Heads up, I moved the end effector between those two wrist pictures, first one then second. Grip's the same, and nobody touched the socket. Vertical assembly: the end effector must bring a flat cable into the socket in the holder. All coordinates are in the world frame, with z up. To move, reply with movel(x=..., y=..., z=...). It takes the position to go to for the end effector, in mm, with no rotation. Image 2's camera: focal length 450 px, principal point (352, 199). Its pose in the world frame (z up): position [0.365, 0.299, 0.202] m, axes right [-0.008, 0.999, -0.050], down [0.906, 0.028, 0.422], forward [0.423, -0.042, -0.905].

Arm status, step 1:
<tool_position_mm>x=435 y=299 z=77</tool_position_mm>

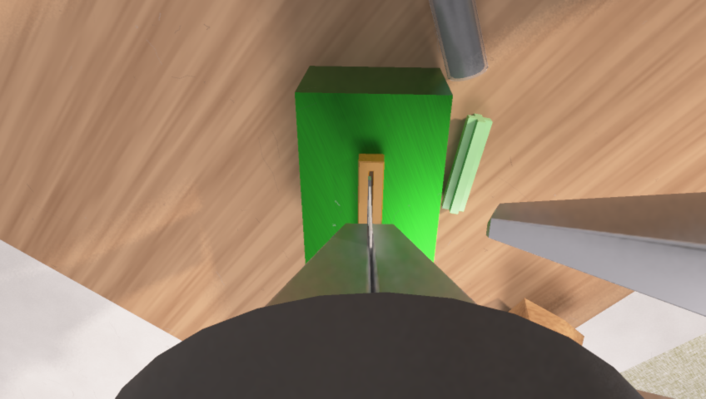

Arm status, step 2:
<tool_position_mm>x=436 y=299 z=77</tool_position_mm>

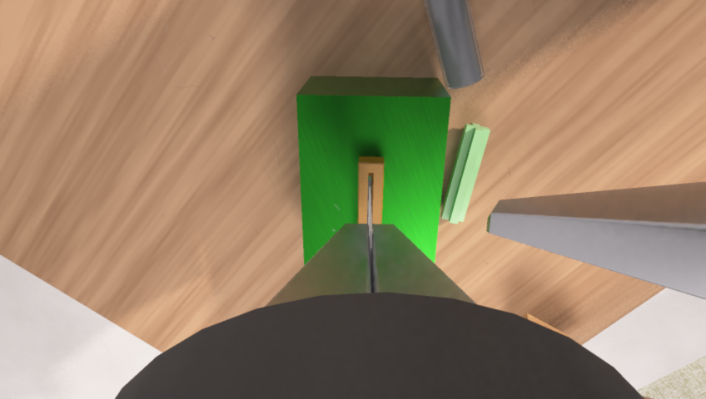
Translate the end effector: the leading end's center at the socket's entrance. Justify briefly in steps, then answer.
Now at x=436 y=299 z=77
Move by x=4 y=0 z=-12
x: 436 + 4 = 440
y: 299 + 0 = 299
z: 77 - 12 = 65
Answer: movel(x=440, y=299, z=65)

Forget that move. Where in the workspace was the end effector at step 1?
x=435 y=299 z=77
